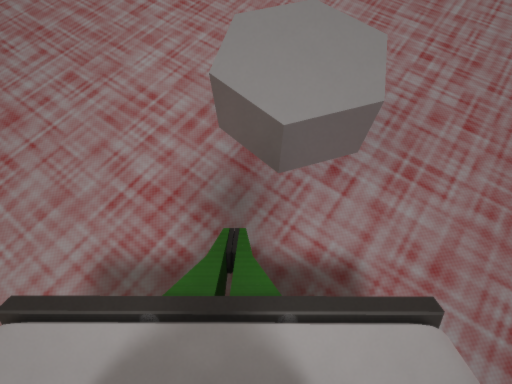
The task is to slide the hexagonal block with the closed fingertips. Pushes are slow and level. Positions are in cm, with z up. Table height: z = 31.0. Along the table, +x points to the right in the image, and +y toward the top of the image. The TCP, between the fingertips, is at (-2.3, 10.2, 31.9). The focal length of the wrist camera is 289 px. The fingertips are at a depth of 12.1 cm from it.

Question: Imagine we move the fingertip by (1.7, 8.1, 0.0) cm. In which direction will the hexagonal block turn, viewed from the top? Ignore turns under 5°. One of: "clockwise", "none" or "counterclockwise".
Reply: clockwise

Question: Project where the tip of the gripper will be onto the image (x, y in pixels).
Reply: (271, 95)

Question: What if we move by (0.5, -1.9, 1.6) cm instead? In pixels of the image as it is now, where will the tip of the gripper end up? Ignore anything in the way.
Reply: (244, 277)
